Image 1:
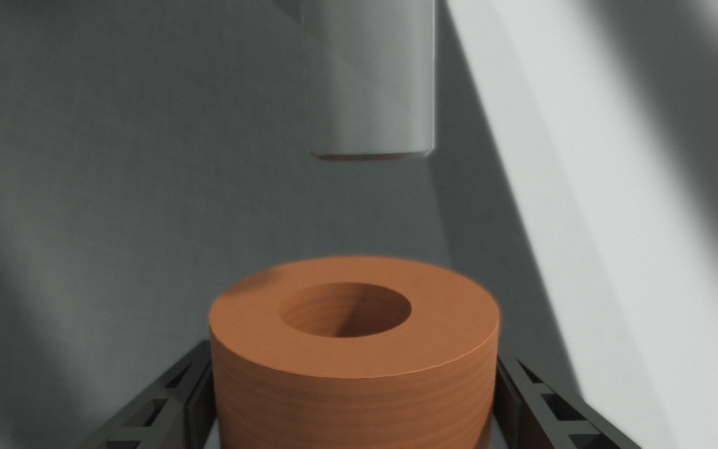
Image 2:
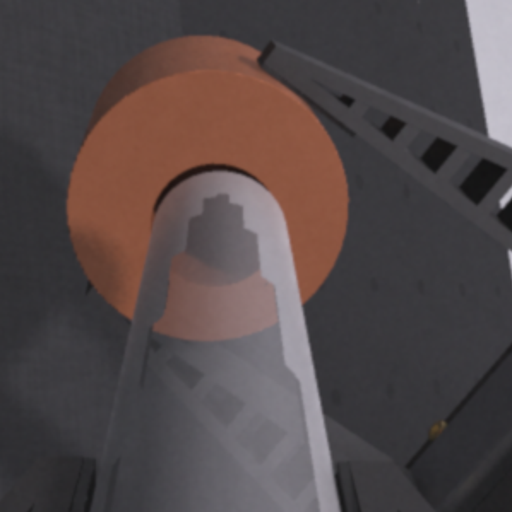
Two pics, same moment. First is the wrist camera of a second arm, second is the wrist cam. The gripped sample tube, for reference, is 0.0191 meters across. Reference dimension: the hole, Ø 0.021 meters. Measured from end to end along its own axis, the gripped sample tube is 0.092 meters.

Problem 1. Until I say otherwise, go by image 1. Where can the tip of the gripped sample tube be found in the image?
[371, 155]

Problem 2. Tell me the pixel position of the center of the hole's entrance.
[345, 306]

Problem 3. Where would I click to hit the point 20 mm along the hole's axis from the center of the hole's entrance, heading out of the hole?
[343, 181]

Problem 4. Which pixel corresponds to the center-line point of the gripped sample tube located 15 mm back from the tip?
[368, 52]

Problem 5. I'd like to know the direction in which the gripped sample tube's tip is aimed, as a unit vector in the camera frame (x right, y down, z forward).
[0.03, 0.98, 0.22]

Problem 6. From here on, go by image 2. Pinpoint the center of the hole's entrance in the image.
[214, 226]

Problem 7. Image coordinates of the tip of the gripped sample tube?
[219, 235]

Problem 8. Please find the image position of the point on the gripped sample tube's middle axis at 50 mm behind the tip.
[217, 378]

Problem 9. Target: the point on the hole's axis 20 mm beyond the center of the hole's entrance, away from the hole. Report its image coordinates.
[220, 264]

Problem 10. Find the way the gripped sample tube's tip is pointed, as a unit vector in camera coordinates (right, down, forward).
[0.00, -0.27, 0.96]

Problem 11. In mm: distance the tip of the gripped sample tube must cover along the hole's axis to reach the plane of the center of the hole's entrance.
23 mm

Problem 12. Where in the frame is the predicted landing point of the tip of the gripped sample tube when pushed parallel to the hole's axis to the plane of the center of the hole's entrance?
[213, 193]

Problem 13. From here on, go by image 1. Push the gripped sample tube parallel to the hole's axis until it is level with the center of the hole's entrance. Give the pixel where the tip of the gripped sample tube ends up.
[371, 297]

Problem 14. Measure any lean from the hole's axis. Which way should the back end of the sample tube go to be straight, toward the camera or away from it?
Toward the camera, by 2°.

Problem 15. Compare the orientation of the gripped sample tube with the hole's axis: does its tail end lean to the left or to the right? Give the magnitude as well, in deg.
Left, 1°

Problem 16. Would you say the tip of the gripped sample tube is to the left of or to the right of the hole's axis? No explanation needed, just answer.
Right

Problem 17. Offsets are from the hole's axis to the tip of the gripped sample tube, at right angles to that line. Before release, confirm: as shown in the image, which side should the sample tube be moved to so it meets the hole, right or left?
Left

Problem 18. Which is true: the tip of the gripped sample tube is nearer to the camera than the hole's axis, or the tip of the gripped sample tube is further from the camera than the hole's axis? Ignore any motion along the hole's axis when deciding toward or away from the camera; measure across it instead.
Further

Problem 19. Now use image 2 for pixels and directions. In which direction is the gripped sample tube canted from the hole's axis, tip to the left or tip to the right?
Right

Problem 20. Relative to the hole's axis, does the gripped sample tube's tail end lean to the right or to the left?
Left
